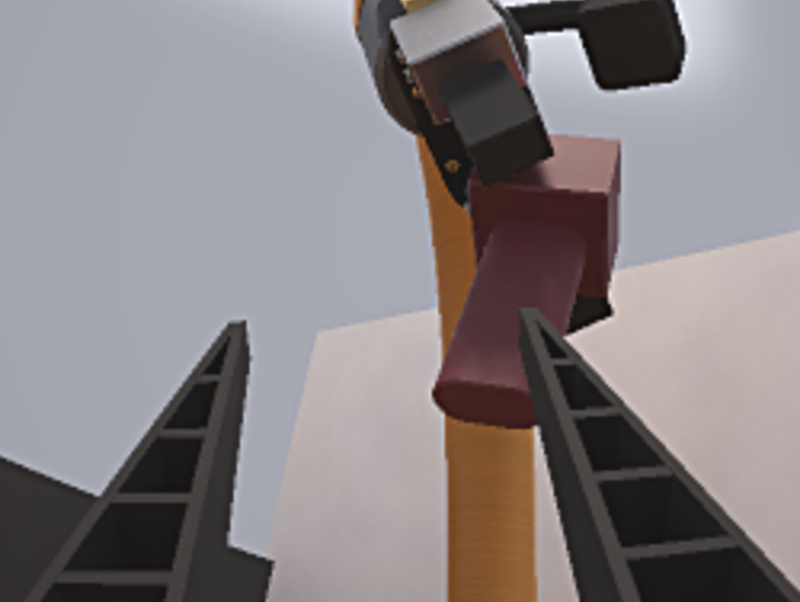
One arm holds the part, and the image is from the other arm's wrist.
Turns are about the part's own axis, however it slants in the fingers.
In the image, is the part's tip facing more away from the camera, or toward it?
toward
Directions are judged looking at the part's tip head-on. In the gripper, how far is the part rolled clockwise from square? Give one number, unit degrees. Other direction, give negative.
+17
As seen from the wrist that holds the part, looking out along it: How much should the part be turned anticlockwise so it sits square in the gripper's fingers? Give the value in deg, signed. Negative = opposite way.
-17
